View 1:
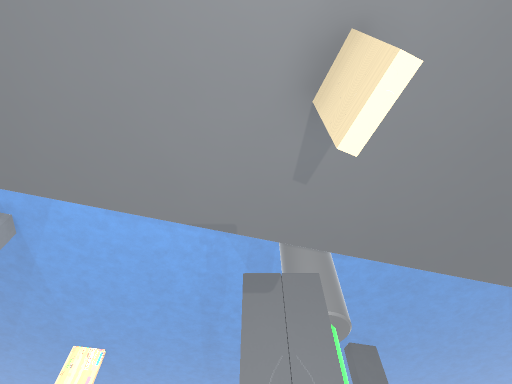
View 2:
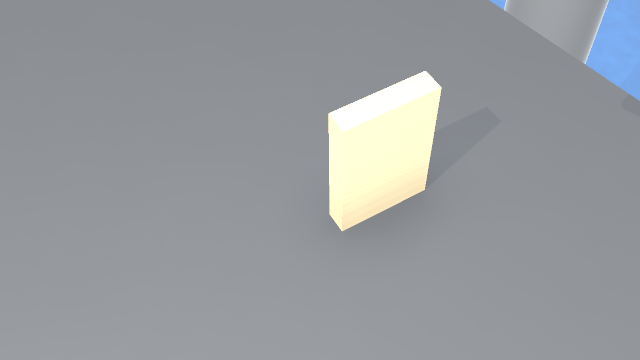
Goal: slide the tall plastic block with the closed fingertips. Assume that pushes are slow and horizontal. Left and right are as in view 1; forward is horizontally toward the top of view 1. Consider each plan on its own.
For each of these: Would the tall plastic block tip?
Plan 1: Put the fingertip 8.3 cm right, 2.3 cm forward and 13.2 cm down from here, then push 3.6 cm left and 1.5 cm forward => Yes.
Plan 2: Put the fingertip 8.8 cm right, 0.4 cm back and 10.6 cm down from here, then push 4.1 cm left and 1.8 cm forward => Yes.
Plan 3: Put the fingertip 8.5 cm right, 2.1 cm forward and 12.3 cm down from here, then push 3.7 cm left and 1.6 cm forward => Yes.
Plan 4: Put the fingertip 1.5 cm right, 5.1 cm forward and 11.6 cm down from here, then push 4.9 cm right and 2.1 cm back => Yes.
